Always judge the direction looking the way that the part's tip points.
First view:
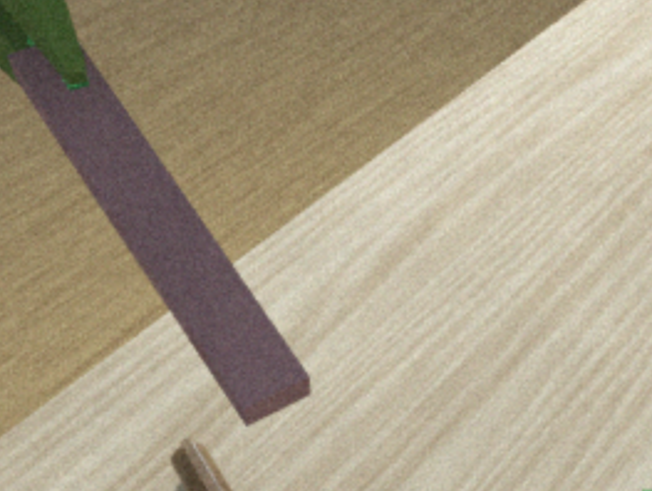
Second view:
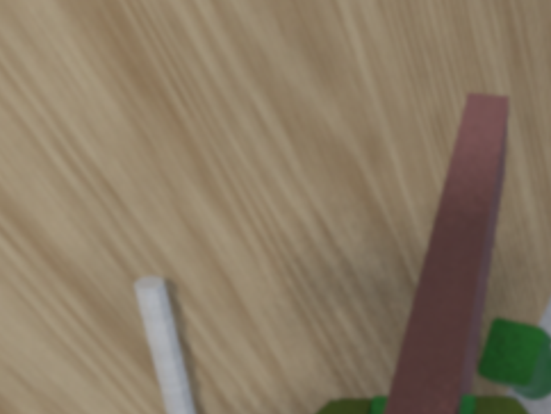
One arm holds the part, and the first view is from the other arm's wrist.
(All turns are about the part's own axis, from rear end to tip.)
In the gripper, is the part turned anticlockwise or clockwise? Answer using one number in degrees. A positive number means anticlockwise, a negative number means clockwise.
-4

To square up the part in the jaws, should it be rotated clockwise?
No

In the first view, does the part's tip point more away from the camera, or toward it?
Toward
